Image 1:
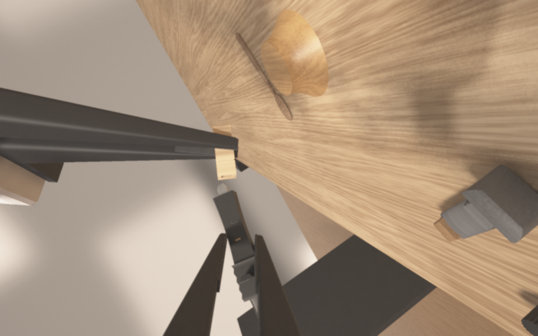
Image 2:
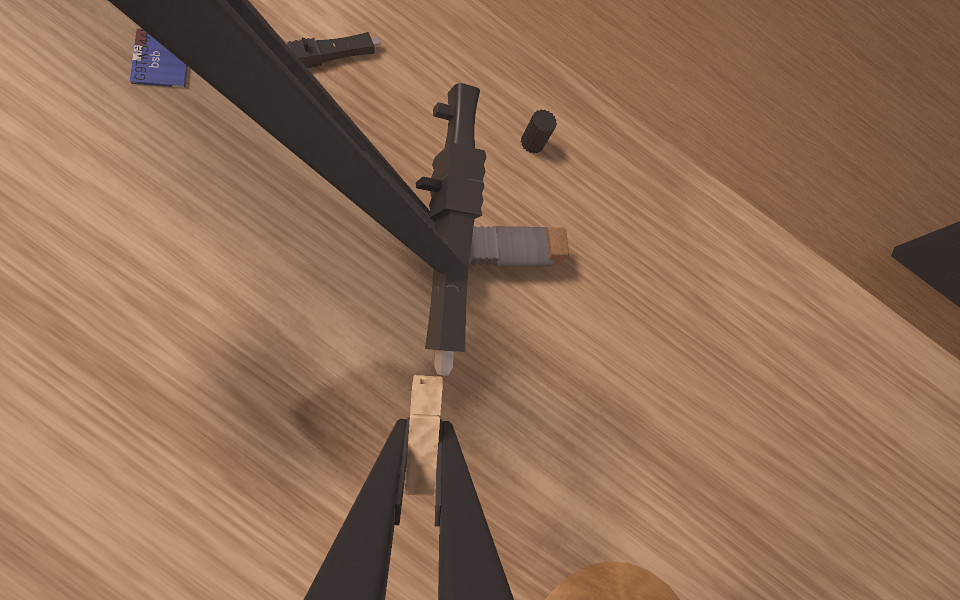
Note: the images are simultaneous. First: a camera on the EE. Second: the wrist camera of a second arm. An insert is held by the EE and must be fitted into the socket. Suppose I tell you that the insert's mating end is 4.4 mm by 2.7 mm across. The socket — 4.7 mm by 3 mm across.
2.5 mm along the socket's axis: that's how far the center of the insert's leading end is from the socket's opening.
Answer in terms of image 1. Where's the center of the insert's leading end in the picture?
[221, 184]

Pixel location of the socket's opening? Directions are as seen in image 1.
[227, 176]

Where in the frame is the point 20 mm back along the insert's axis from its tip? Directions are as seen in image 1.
[235, 225]

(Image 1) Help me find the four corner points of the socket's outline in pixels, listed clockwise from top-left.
[221, 175], [232, 174], [232, 177], [222, 178]

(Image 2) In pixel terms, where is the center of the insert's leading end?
[442, 374]

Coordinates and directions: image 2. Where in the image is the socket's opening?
[427, 381]

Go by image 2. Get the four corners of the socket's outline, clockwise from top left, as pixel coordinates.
[421, 377], [434, 378], [434, 384], [420, 383]

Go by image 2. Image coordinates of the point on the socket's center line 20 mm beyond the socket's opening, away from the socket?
[434, 292]

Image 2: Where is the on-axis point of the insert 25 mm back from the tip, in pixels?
[451, 262]

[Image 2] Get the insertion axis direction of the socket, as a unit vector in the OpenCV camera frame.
[-0.08, 0.99, 0.13]

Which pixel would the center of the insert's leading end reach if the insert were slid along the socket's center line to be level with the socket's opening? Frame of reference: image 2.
[441, 385]

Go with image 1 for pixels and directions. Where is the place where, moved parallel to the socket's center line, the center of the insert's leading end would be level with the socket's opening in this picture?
[220, 179]

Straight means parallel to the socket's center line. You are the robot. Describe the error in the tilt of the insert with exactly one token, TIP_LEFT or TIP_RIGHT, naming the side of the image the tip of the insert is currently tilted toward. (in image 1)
TIP_LEFT

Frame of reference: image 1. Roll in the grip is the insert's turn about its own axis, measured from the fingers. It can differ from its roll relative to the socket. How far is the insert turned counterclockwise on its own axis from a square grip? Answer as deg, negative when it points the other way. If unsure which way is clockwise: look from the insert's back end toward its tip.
+18

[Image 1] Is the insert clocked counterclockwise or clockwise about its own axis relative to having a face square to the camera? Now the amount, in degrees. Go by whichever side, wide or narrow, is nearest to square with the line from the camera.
Unclear from this view: probably between 0 deg and 48 deg counterclockwise. A closer look or another angle would help.

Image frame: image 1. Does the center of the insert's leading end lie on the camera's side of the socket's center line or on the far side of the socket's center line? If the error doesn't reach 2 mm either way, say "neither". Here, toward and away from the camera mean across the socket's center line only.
Far side
